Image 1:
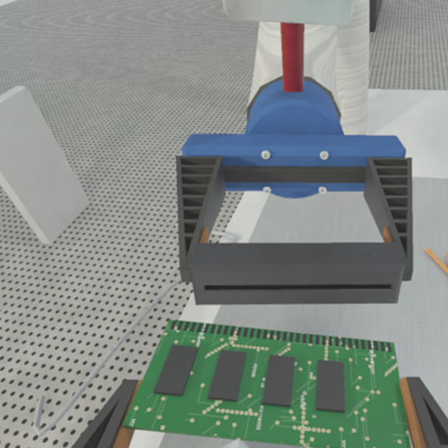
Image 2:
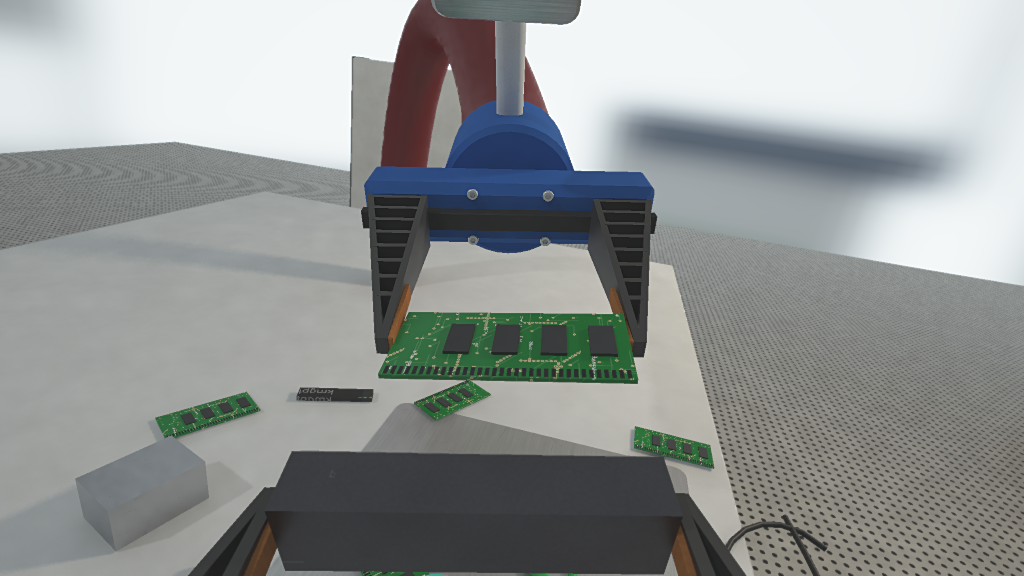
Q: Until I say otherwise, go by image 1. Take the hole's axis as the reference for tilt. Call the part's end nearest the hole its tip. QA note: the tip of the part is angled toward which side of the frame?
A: Right

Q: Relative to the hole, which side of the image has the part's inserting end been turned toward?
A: Right

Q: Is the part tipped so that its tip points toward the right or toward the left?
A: Its tip points toward the right.

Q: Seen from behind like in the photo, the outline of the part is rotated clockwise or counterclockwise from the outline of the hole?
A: clockwise

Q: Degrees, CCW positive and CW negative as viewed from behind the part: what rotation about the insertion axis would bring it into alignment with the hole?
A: 4°

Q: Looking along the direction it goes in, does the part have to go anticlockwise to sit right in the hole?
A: Yes

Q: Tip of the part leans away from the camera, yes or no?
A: No

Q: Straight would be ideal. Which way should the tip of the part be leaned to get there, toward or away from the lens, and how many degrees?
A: Away from the lens, 3°

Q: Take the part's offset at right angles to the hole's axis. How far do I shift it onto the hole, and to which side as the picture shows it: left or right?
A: 6 mm to the right

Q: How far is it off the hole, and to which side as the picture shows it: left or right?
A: 6 mm to the left

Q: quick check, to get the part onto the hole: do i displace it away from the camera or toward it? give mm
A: away from the camera, 6 mm

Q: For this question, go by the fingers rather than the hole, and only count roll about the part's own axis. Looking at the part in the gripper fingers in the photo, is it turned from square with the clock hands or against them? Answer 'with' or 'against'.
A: with
